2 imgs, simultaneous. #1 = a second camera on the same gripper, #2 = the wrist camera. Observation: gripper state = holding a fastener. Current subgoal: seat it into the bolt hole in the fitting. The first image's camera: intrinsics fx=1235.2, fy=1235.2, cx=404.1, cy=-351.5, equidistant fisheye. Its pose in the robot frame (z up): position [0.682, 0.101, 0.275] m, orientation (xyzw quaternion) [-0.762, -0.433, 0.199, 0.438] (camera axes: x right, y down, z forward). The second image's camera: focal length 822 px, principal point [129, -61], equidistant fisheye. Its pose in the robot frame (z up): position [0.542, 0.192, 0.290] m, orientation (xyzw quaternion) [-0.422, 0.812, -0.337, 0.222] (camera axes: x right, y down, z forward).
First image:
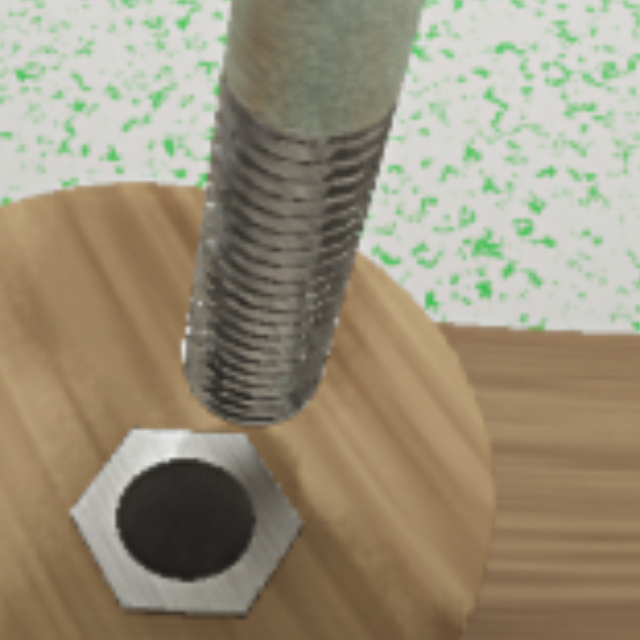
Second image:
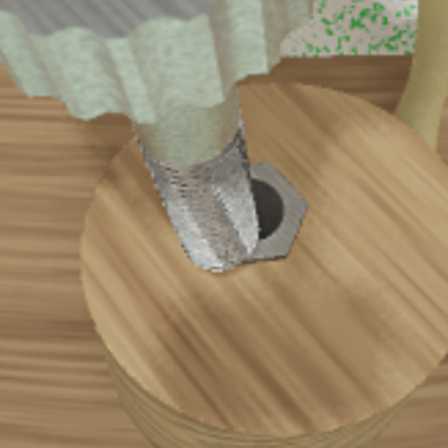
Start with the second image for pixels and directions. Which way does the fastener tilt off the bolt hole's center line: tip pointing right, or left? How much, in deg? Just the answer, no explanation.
Right, 5°

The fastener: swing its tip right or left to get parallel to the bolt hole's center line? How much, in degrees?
Left, 5°

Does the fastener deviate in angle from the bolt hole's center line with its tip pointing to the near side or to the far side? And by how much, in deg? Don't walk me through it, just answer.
Far side, 8°

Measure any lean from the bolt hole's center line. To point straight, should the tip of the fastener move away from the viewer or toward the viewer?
toward

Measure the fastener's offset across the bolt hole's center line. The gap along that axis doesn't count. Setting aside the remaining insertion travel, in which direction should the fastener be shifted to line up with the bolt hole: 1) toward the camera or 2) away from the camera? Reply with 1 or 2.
2

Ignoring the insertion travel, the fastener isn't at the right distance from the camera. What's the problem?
It's too close to the camera.

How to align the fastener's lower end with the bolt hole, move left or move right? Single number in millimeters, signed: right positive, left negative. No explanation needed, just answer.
+7

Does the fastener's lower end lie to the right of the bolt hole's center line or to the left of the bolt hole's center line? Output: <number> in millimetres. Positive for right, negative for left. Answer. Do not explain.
-7
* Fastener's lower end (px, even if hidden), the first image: [251, 372]
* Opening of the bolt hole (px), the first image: [185, 518]
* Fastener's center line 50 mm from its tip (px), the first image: [295, 157]
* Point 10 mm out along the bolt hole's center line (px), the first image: [180, 499]
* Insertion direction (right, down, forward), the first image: [-0.08, 0.84, 0.54]
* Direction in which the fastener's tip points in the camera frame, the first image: [-0.18, 0.89, 0.42]
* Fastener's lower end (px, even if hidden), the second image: [219, 234]
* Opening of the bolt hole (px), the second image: [247, 209]
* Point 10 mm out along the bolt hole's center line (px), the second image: [248, 192]
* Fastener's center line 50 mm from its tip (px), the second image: [196, 150]
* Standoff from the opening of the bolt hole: 21 mm
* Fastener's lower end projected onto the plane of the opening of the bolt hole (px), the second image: [218, 268]
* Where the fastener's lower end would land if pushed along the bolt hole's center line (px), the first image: [254, 422]
